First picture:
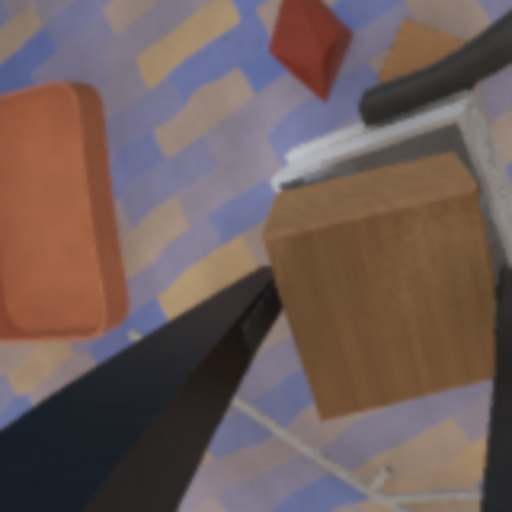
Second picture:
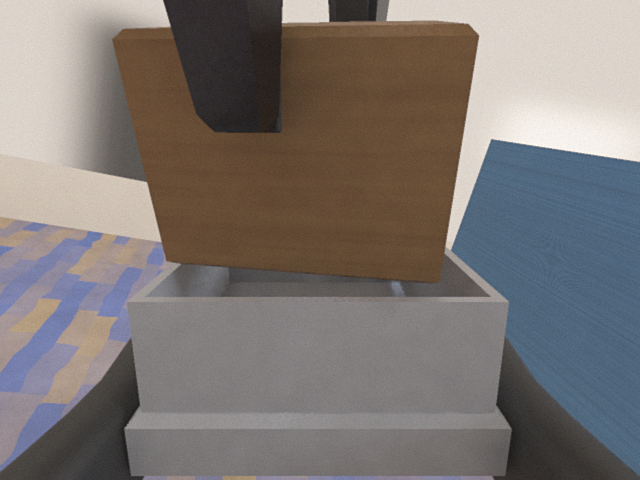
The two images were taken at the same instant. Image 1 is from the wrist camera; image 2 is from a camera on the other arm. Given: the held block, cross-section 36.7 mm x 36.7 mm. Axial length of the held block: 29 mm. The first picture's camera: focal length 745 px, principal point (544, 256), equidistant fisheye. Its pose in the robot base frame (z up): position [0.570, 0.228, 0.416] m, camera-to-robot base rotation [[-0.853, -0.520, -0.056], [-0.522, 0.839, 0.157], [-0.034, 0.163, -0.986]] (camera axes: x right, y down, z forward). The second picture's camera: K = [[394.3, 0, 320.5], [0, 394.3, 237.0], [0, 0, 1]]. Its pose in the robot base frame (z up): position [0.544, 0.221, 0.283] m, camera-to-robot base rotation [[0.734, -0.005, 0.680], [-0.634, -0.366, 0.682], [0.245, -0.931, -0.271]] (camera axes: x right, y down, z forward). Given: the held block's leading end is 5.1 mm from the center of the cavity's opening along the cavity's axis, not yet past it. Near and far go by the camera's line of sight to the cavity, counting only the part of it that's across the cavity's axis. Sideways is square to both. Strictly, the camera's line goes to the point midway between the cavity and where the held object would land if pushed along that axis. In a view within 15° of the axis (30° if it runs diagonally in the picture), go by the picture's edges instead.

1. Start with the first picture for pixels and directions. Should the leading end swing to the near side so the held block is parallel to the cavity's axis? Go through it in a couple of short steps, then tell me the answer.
Leading end at (384, 255)
20 mm back along its center line: (390, 291)
If it were straight, that would be at (363, 298)
The difference has a component of 16.2 px to the near side
At about 4.79 px/mm, that's 16.2 / 4.79 = 3.4 mm
Its back end leans asin(3.4 / 20) = 10° that way, so its leading end points to the far side
=> yes
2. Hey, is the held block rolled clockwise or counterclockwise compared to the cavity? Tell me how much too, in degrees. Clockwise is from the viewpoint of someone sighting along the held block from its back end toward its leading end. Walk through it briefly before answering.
Across its leading end, its midline runs from (303, 274) to (465, 235)
Matched to the cavity, that would run from (307, 286) to (461, 223)
So it's rolled about 9° clockwise
=> clockwise, 9 deg
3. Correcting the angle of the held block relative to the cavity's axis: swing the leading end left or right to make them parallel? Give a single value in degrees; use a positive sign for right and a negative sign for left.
11
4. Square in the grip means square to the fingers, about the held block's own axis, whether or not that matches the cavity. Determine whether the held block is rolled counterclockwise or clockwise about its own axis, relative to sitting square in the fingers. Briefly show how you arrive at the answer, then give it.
Across its leading end, its midline runs from (303, 274) to (465, 235)
Square in the fingers, that would run from (300, 262) to (466, 248)
So it's rolled about 9° counterclockwise
=> counterclockwise
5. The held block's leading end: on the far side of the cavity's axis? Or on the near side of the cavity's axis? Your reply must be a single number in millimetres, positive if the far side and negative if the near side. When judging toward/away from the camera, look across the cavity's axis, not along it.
2.0
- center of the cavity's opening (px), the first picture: (400, 242)
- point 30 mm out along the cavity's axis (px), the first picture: (372, 307)
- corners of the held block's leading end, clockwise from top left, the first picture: (281, 195), (449, 156), (480, 310), (325, 348)
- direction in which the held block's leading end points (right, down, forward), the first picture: [-0.26, -0.33, 0.91]
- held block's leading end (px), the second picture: (318, 216)
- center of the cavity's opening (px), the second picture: (318, 249)
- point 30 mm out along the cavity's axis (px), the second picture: (318, 57)
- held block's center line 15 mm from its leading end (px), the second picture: (317, 129)
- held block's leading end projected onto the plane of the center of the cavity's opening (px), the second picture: (318, 244)
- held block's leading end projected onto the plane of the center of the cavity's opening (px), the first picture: (388, 245)
